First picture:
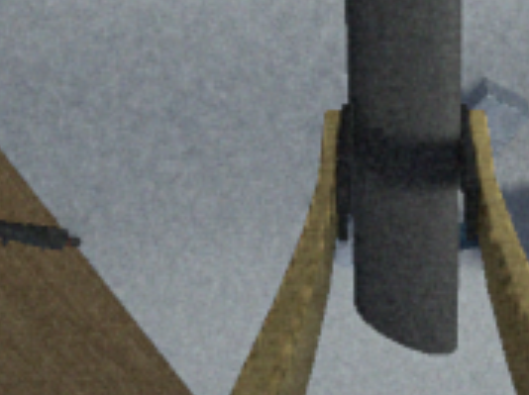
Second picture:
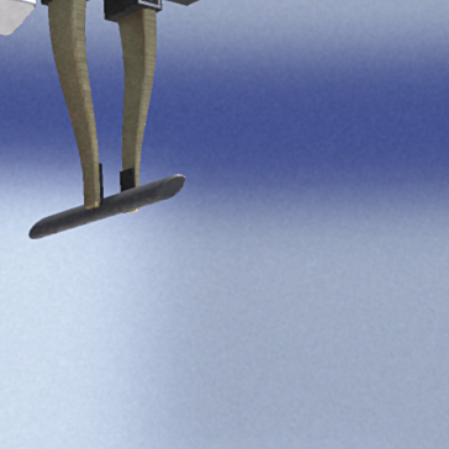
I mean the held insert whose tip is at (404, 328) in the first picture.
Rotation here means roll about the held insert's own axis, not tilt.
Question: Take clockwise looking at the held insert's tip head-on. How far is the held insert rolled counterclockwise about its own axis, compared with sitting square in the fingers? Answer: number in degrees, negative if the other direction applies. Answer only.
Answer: 31
